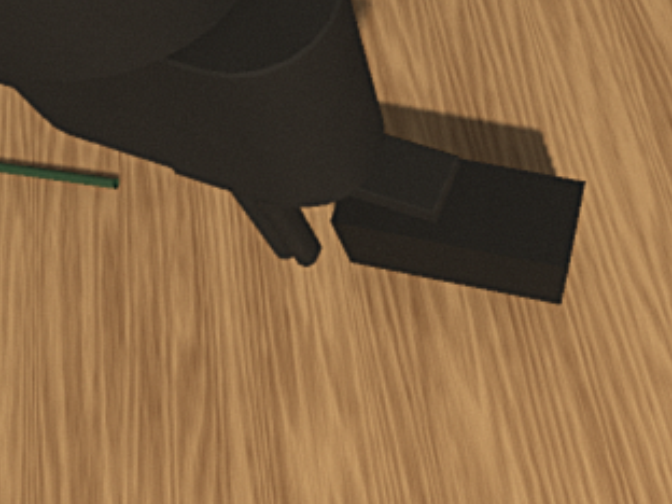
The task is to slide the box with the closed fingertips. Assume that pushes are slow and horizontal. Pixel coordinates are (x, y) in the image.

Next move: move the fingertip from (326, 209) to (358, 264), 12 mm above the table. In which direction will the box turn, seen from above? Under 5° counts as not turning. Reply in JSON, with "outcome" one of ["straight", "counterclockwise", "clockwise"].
{"outcome": "counterclockwise"}
